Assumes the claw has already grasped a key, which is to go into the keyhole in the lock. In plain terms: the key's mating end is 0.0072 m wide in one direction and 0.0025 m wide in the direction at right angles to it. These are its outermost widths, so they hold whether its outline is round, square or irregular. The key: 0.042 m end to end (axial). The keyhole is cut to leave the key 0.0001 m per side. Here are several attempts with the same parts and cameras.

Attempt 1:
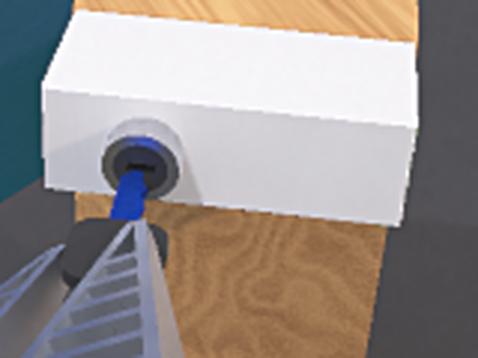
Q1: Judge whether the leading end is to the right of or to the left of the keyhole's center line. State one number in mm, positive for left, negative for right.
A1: -0.1
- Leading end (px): (138, 175)

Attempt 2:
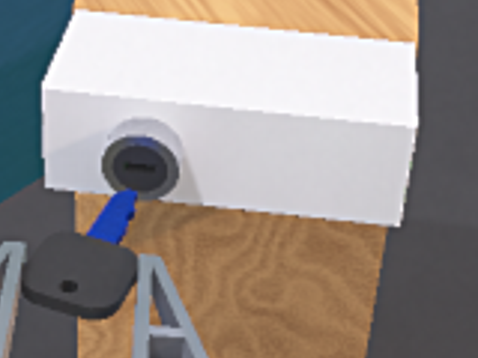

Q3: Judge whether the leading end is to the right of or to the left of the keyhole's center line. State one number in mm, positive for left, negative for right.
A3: 0.0
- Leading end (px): (132, 195)

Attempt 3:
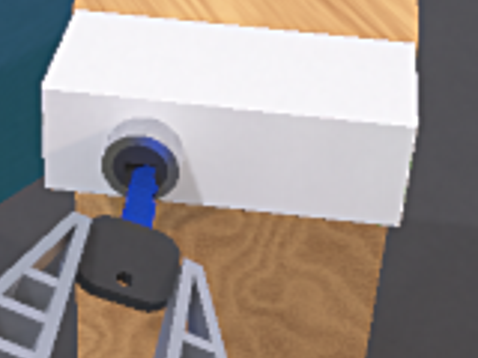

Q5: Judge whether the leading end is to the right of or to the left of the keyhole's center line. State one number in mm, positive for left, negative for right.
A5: -2.1
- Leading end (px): (149, 170)

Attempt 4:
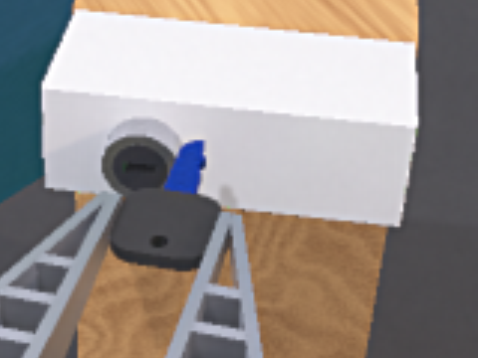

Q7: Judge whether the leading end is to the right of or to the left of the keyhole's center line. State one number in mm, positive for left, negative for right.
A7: -12.0
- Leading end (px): (199, 144)

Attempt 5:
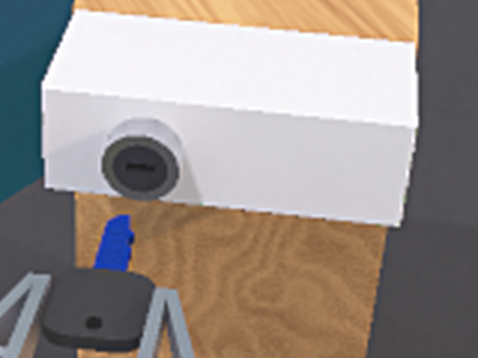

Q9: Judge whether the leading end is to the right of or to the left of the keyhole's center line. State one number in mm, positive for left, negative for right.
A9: 0.0
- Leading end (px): (125, 219)
